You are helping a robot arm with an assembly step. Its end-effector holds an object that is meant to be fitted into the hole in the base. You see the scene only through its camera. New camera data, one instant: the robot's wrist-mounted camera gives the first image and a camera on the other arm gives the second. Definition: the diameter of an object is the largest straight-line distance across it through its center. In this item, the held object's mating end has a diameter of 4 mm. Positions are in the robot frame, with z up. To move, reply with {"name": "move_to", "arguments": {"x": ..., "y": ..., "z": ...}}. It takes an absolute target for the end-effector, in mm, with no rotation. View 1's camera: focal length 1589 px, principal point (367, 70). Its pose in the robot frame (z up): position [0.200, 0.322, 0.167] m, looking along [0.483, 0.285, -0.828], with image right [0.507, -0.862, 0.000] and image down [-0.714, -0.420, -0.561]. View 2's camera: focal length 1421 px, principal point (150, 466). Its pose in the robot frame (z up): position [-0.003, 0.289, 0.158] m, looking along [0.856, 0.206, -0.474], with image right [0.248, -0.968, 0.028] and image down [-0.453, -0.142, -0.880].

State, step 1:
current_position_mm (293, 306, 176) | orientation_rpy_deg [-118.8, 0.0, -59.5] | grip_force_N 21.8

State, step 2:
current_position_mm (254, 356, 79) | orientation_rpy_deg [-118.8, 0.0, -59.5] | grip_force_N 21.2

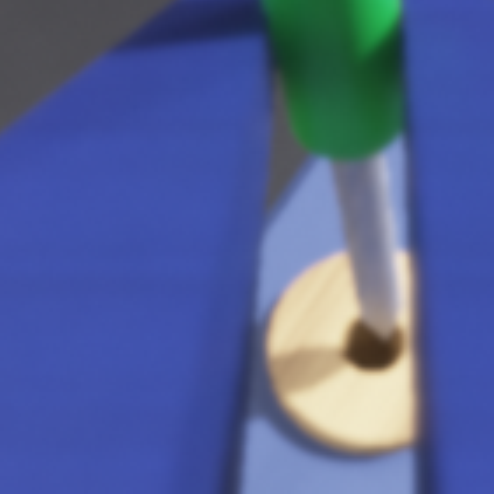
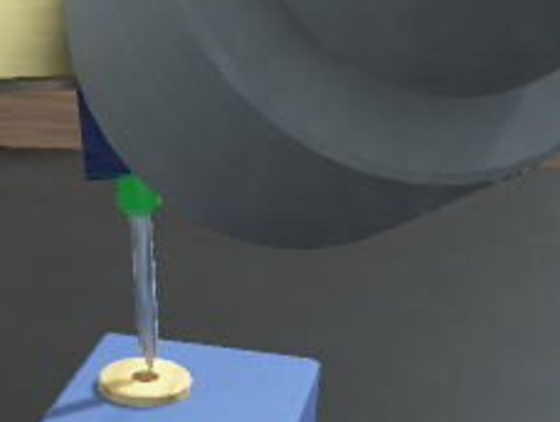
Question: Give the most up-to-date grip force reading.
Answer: 21.2 N
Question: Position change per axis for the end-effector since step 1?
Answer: (-39, 50, -97)
